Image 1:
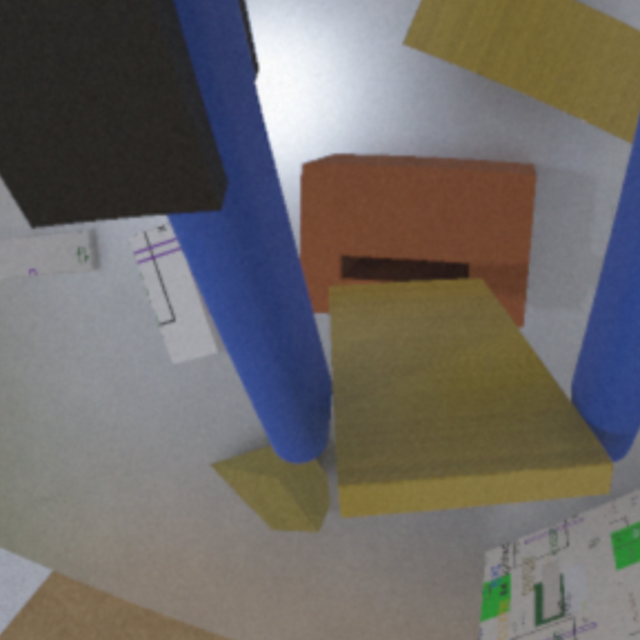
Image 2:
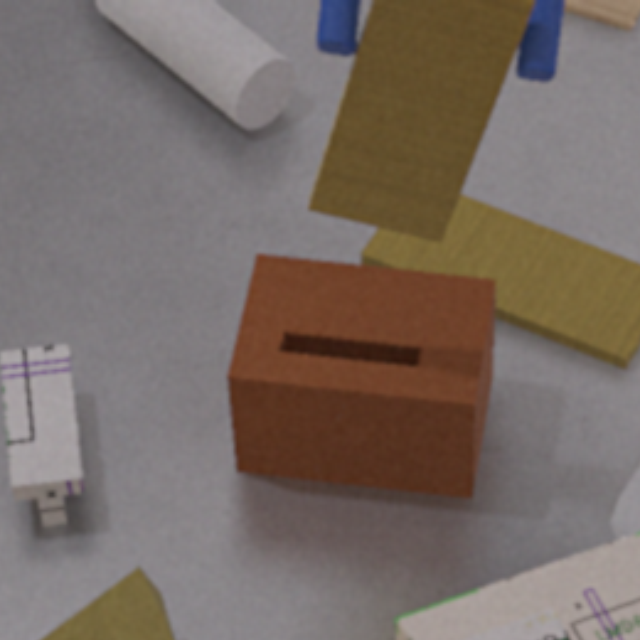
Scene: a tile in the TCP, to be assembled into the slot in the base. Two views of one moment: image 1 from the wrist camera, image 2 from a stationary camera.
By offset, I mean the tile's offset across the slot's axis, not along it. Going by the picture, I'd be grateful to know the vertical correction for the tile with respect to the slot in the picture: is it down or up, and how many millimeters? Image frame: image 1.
Down, 5 mm
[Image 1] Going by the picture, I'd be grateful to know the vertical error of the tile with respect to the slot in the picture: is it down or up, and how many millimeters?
Up, 5 mm
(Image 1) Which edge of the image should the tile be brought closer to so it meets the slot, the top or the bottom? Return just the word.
bottom
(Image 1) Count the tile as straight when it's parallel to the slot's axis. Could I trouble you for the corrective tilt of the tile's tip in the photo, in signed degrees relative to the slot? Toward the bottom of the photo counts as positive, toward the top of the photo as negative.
+2°
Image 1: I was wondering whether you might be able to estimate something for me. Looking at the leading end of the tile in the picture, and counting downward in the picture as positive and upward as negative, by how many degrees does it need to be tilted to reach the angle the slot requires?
+2°
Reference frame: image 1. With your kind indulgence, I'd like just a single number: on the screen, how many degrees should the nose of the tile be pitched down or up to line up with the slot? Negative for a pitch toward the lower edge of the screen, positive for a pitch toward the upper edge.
-2°
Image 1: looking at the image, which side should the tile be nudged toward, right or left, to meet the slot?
left
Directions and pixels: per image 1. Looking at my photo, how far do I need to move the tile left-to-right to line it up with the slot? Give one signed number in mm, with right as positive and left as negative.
-7 mm
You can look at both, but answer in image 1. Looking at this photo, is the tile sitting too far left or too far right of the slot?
It's sitting too far right.
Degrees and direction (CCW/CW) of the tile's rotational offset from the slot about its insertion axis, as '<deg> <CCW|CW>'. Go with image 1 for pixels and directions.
3 CCW
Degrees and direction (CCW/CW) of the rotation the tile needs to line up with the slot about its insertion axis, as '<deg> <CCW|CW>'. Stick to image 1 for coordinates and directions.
3 CW
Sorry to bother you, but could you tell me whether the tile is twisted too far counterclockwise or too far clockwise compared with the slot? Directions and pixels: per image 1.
Counterclockwise
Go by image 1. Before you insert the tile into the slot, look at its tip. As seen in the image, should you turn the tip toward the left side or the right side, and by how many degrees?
The right side, 14 degrees
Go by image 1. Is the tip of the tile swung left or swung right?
It's swung left.
